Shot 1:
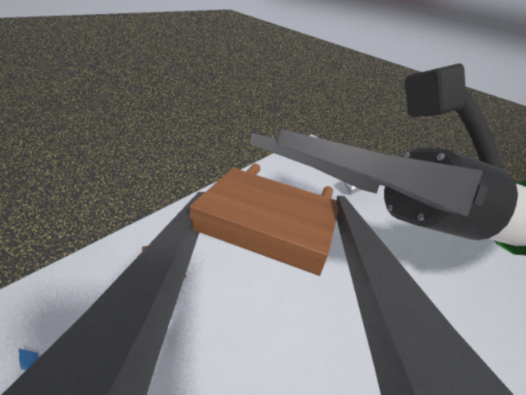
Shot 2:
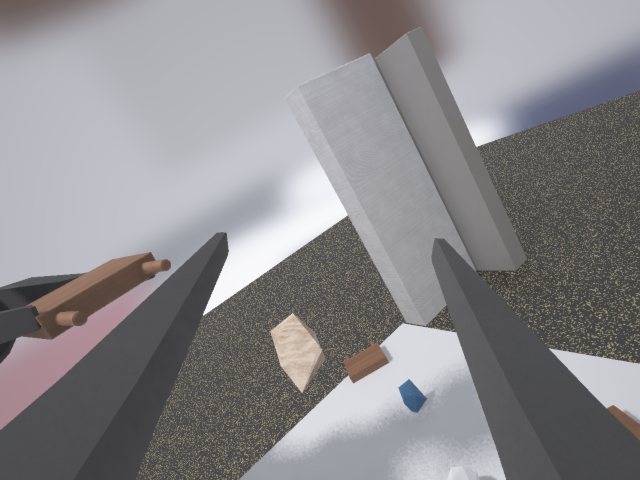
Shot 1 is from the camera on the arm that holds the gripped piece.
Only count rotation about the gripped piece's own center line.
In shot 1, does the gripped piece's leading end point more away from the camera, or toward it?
Away
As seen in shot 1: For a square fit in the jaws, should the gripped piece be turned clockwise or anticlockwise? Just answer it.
Anticlockwise
